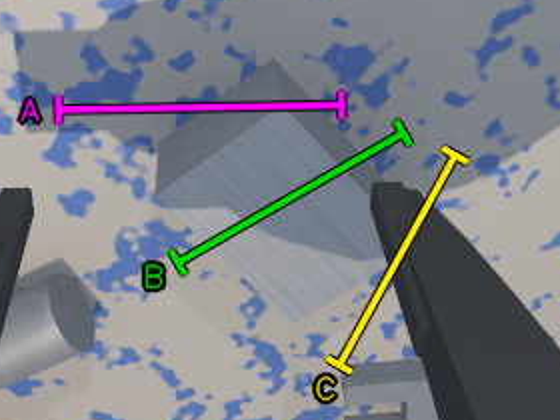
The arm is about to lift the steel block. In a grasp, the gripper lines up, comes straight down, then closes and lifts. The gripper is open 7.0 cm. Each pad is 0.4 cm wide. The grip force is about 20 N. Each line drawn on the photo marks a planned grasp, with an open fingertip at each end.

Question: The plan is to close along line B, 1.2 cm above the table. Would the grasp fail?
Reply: No
